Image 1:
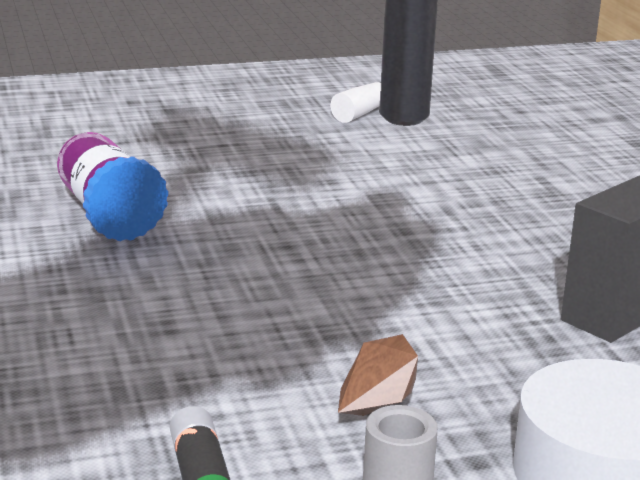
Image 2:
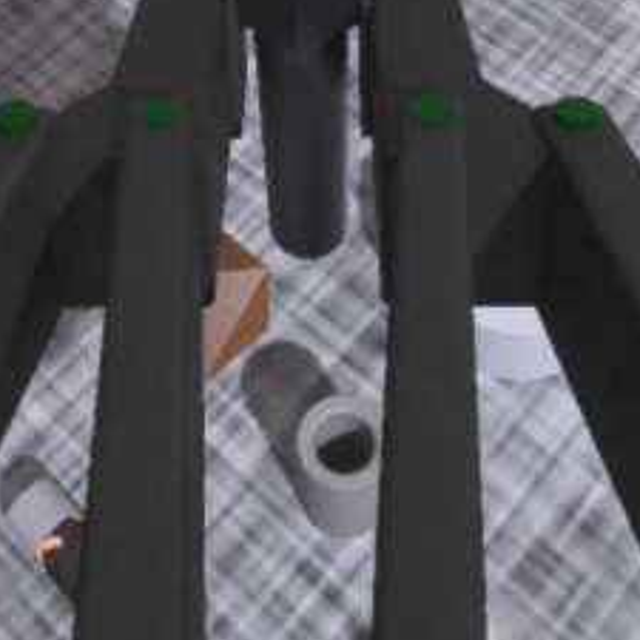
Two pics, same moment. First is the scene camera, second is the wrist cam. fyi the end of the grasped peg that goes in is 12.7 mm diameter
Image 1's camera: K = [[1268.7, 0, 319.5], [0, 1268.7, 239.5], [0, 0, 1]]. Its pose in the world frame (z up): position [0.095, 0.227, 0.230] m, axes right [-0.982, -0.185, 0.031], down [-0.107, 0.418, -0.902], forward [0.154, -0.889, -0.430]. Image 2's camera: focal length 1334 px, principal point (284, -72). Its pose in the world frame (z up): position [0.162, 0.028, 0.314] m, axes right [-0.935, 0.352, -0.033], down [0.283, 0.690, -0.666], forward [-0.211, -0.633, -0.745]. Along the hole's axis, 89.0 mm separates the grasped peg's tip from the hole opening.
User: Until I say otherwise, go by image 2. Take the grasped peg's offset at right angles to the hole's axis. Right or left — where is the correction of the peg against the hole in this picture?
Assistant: Right
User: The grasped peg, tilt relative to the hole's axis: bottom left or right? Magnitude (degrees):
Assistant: 0°
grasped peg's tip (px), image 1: (404, 119)
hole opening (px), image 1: (401, 424)
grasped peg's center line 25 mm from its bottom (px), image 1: (410, 22)
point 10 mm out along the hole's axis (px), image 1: (404, 393)
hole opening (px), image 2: (343, 440)
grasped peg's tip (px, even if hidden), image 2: (308, 228)
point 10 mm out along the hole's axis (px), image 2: (343, 422)
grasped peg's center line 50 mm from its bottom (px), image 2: (301, 42)
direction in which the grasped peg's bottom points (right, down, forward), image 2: [0.03, 0.67, 0.75]
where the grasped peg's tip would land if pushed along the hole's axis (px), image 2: (317, 438)
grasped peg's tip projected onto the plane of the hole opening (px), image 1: (385, 416)
